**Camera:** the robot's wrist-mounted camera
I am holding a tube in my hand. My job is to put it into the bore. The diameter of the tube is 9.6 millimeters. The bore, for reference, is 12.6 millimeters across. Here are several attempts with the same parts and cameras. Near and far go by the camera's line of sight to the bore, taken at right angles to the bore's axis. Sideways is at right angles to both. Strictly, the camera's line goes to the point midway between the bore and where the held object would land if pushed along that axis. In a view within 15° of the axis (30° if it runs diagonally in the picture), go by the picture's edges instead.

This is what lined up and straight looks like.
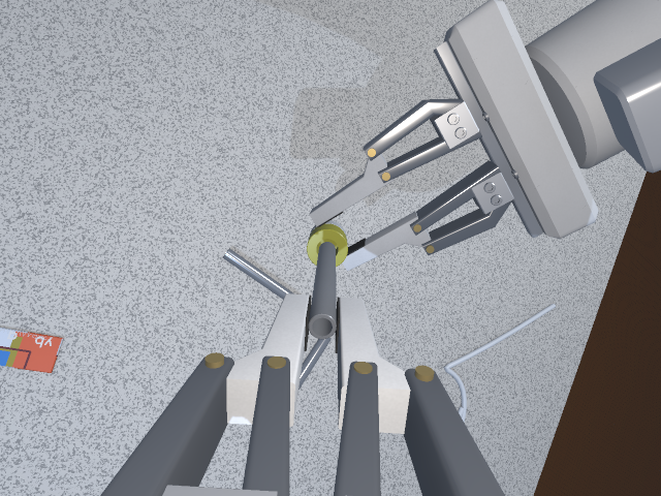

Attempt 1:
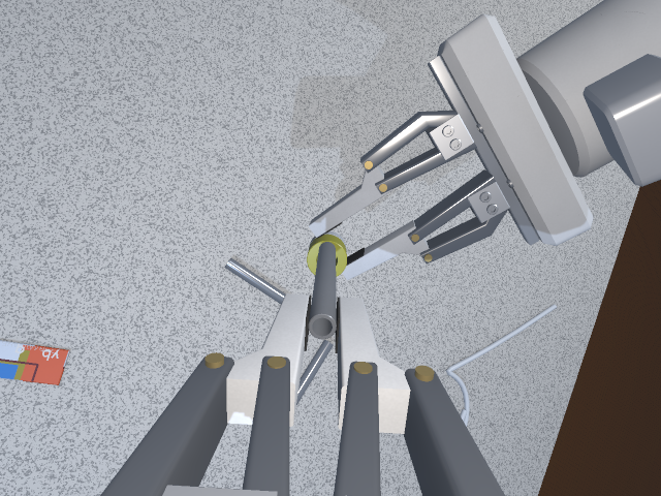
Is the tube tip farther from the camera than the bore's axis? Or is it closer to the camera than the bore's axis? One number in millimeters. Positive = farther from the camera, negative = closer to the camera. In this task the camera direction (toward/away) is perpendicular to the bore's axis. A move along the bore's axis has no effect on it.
-7.1

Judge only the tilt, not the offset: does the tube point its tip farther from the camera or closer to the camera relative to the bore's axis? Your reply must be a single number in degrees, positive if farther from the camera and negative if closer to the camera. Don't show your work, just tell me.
0.0
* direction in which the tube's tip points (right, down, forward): [0.01, -0.28, 0.96]

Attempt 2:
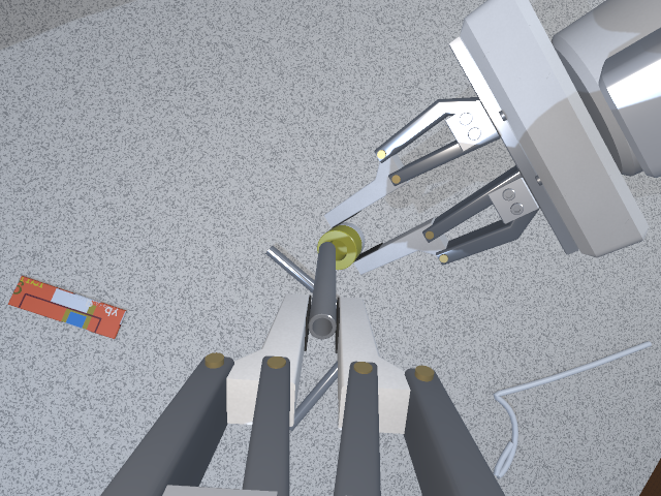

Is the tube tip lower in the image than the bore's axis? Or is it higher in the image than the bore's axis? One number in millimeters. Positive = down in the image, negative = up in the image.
-0.7

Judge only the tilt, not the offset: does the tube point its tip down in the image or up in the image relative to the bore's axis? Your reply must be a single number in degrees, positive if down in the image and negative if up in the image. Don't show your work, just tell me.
-1.1
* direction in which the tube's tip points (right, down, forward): [0.01, -0.28, 0.96]

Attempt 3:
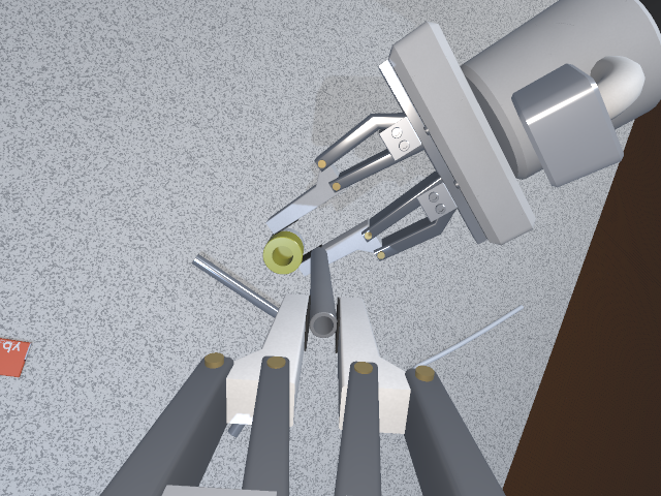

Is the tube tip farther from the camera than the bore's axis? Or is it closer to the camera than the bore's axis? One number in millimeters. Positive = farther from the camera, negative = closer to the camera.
-8.4

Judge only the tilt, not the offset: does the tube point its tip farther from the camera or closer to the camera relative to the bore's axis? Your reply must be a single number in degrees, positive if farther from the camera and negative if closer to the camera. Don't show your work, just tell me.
2.6
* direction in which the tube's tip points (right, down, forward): [-0.05, -0.24, 0.97]

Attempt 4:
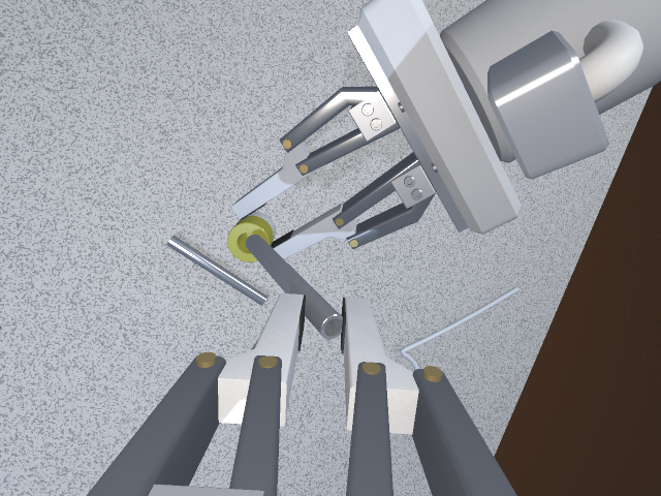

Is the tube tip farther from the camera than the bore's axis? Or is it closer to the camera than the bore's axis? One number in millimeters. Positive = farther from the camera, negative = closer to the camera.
-4.7
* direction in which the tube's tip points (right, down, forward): [-0.46, -0.33, 0.83]

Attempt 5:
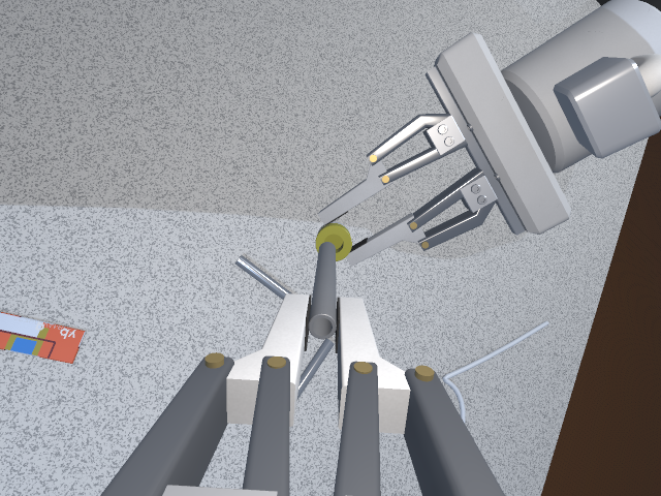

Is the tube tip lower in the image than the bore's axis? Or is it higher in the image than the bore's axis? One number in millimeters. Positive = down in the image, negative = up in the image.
-1.1

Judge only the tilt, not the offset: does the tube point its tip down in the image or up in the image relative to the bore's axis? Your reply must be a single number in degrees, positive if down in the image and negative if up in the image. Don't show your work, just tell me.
-6.2
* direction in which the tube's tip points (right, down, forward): [0.01, -0.28, 0.96]

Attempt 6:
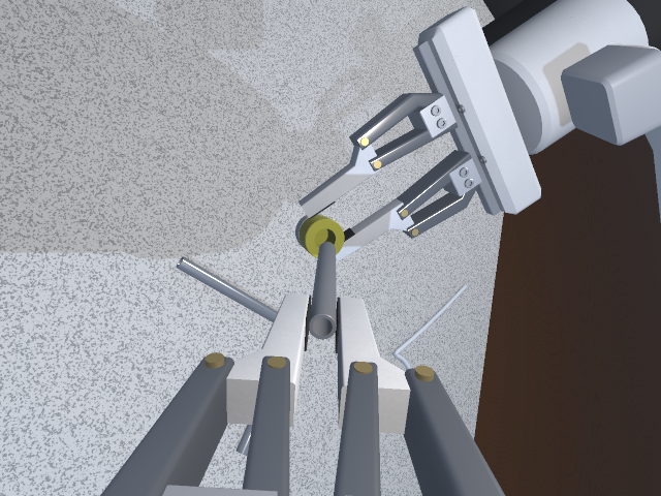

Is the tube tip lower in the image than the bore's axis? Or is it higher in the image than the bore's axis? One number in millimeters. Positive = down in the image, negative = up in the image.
5.8

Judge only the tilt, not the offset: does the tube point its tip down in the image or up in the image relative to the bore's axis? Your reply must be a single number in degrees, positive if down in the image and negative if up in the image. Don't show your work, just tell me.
-2.3
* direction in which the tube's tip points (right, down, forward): [0.01, -0.28, 0.96]

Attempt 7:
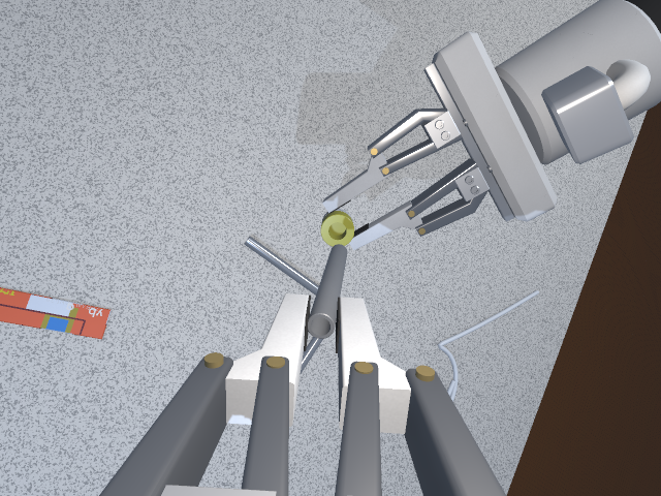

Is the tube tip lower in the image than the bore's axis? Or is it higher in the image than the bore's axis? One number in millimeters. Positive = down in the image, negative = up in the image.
0.4

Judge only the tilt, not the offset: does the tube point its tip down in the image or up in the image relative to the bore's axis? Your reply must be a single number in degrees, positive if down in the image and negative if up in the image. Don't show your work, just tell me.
0.4
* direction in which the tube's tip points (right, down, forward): [0.09, -0.26, 0.96]
